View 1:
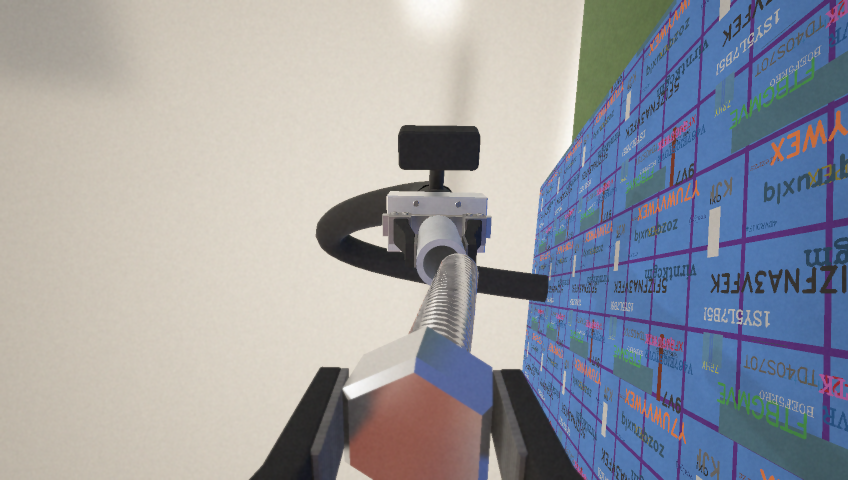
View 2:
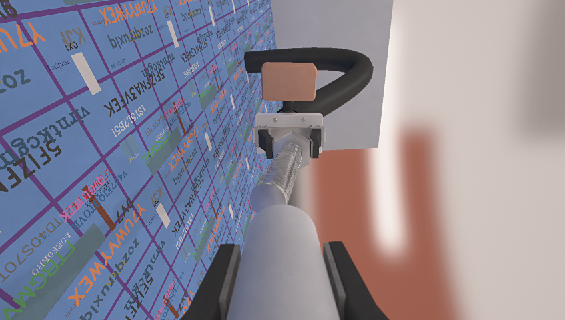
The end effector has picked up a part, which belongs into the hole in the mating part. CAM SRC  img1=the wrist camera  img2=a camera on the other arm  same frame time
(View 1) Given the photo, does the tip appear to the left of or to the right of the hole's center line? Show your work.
Tip at (458, 272), hole at (442, 264)
Gap along the axis ≈ 27.2 mm
Pushed straight in, it lands at (454, 256)
Its miss has a component of 13.4 px to the right
Scale that way ≈ 1.81 px/mm
Offset = 13.4 / 1.81 = 7.4 mm
=> right

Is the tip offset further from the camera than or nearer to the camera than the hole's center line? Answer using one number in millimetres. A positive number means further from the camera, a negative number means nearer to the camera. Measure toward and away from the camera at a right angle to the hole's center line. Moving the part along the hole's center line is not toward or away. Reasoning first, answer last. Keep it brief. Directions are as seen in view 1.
View 1: tip at (458, 272), hole at (442, 264)
View 2: tip at (268, 200), hole at (281, 236)
Let g be the gap along the axis, d the offset away from view 1's camera, and s the offset to the right in view 1
s ≈ 7.4 mm
In view 1 it looks 5.0 mm out along the axis: 0.3 g + 0.95 d - 0.05 s = 5.0
In view 2 it looks 17.6 mm out along the axis: 0.51 g - 0.84 d + 0.19 s = 17.6
Solving: g = 27.0 mm, d = -2.9 mm
=> -2.9

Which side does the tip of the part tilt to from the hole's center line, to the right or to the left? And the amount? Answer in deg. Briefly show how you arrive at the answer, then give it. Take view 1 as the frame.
Tip at (458, 272)
50 mm back along its center line: (447, 312)
If it were straight, that would be at (469, 315)
The difference has a component of 21.0 px to the left
At about 2.75 px/mm, that's 21.0 / 2.75 = 7.6 mm
Its rear end leans asin(7.6 / 50) = 9° that way, so its tip points to the right
=> 9° right

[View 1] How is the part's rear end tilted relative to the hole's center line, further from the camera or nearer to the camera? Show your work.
Tip at (458, 272)
50 mm back along its center line: (447, 312)
If it were straight, that would be at (469, 315)
The difference has a component of 6.0 px nearer to the camera
At about 2.54 px/mm, that's 6.0 / 2.54 = 2.4 mm
Its rear end leans asin(2.4 / 50) = 3° that way, so its tip points further from the camera
=> nearer
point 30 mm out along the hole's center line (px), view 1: (444, 282)
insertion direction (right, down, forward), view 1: [-0.01, -0.24, 0.97]
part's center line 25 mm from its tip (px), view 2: (276, 183)
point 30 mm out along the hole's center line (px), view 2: (281, 206)
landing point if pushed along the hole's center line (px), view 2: (265, 227)
